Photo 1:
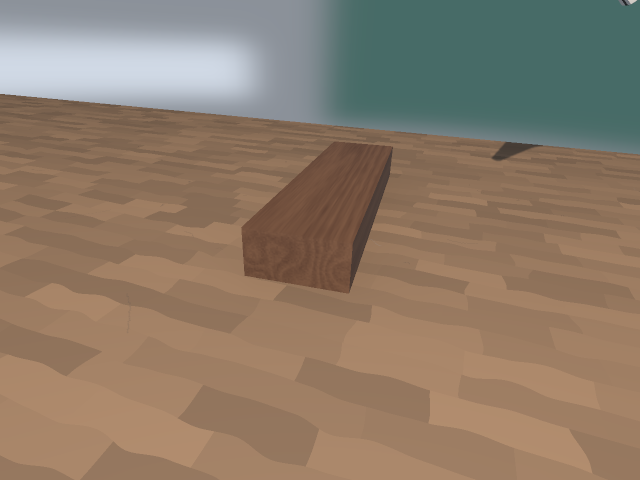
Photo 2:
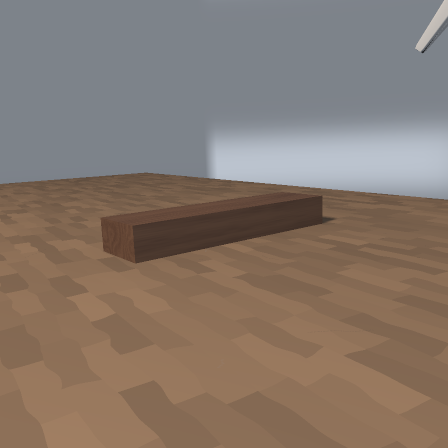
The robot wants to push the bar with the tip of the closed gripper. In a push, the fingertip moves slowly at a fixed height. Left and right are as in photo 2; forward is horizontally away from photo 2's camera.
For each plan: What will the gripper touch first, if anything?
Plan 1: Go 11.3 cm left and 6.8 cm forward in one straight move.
Nothing
